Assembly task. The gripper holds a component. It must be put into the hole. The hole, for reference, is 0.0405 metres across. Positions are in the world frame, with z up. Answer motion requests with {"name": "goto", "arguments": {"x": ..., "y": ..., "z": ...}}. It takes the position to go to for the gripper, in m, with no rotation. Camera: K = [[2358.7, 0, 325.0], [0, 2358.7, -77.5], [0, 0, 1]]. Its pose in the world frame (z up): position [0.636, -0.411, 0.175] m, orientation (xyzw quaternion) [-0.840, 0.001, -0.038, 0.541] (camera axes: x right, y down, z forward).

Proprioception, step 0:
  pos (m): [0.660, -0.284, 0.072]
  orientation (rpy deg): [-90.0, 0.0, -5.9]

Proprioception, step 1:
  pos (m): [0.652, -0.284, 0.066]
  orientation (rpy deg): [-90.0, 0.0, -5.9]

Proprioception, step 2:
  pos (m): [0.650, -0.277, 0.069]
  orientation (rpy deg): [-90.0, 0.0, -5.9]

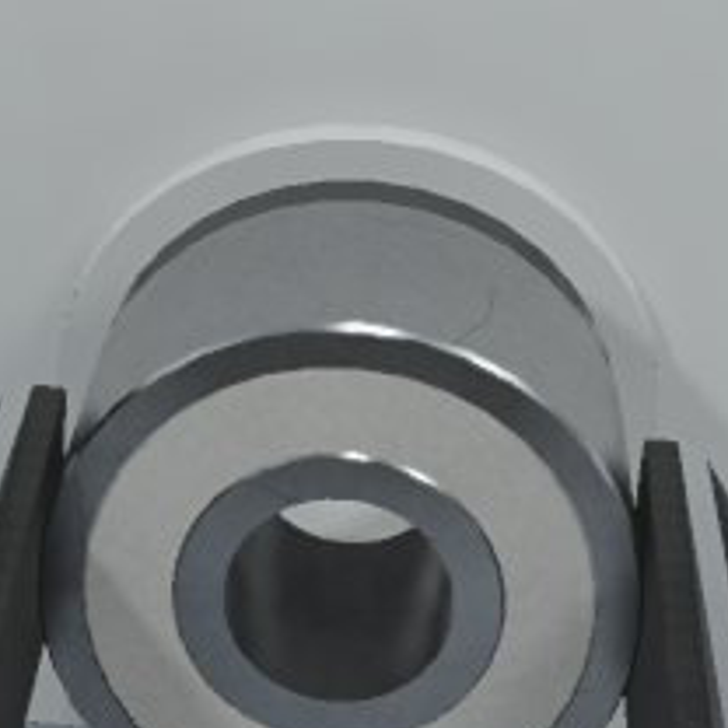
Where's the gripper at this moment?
[0.650, -0.277, 0.069]
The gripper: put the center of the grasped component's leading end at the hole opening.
{"name": "goto", "arguments": {"x": 0.651, "y": -0.266, "z": 0.065}}
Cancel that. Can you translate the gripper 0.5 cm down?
{"name": "goto", "arguments": {"x": 0.650, "y": -0.277, "z": 0.064}}
